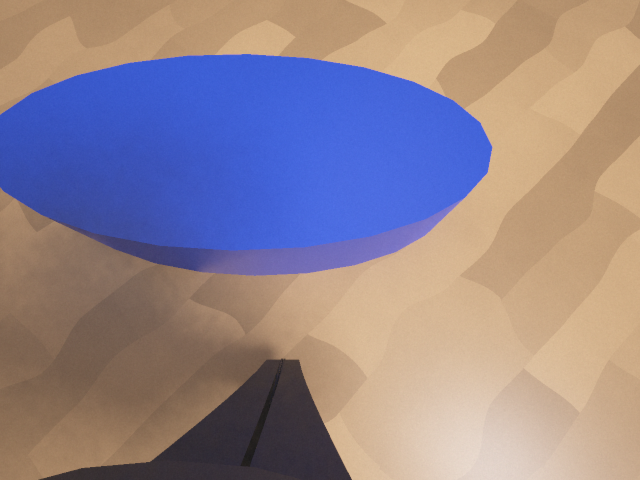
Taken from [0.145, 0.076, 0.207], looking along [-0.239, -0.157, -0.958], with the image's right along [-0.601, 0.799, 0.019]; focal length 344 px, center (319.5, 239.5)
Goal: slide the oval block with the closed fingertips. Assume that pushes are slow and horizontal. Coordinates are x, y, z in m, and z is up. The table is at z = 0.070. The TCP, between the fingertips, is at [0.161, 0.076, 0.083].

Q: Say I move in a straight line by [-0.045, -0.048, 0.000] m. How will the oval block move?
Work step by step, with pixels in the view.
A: The push goes from [283, 383] to [258, 204].
In the view, it goes mostly up.
The center of mass is at [251, 172]. Projected to the push's height, it's at [254, 180].
The push's line passes through the center of mass.
Pushing up, through the center of mass, slides it with almost no turn.
Answer: It slides along with almost no turn.
